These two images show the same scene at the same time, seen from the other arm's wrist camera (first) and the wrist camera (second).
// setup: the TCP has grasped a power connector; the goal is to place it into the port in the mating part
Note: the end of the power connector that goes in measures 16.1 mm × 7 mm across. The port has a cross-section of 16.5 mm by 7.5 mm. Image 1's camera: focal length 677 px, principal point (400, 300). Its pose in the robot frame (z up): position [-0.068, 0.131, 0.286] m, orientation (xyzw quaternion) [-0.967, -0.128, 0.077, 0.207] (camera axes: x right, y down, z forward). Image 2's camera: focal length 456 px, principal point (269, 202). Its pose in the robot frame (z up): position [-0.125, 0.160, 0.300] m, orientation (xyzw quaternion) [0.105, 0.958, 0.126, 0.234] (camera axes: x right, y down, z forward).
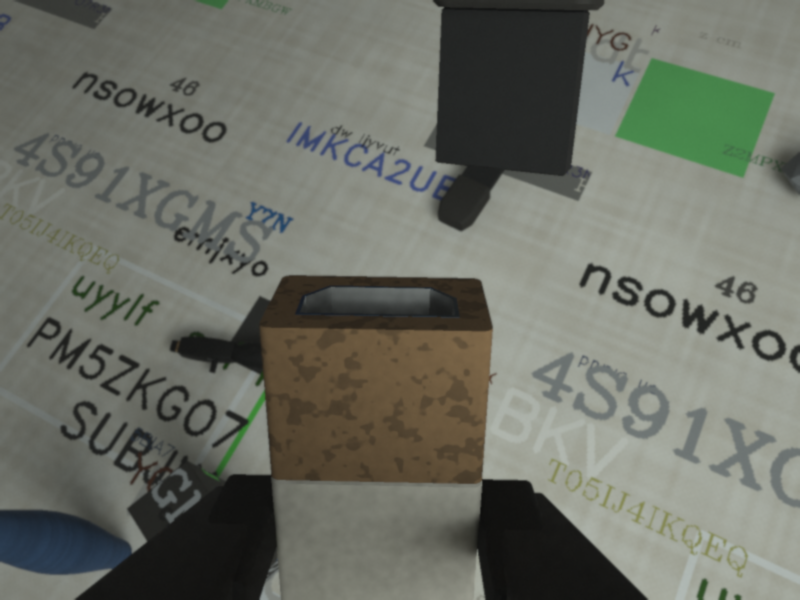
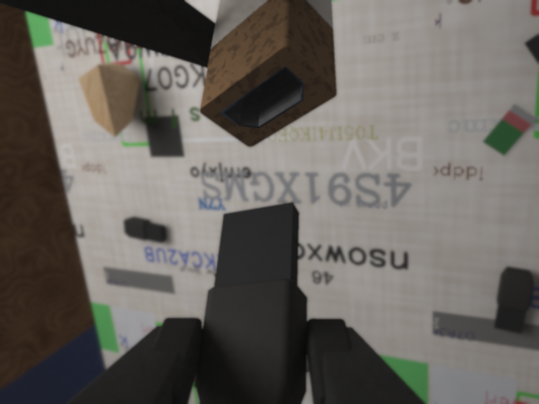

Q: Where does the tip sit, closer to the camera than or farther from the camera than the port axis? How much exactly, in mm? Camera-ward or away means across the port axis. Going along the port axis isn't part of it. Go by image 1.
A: 17 mm farther
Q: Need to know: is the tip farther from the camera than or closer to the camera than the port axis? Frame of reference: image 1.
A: Farther
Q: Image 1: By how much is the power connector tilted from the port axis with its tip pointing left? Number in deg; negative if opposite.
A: 1
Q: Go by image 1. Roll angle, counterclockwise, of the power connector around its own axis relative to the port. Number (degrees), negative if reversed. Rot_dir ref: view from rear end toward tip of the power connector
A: -22
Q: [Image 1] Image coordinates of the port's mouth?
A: (378, 300)
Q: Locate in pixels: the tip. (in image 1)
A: (505, 164)
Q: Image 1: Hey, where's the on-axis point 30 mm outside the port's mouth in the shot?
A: (378, 5)
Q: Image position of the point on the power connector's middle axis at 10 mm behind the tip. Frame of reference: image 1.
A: (511, 80)
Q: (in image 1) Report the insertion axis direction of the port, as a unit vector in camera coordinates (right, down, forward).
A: [-0.01, 0.92, 0.39]
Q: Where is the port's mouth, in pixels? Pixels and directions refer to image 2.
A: (266, 103)
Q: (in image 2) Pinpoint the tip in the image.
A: (263, 215)
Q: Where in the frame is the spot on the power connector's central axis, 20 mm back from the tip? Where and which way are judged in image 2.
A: (257, 302)
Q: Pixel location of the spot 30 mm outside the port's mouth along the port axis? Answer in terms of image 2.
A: (257, 237)
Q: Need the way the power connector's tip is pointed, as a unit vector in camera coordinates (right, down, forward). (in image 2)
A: [0.06, -0.83, 0.56]
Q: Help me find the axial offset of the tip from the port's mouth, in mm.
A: 12
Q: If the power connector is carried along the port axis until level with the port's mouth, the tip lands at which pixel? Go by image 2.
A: (266, 172)
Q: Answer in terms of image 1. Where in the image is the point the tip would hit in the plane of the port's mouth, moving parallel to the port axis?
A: (498, 255)
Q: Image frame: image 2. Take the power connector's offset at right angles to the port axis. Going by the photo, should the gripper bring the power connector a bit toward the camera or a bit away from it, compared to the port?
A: A bit toward the camera, 22 mm.
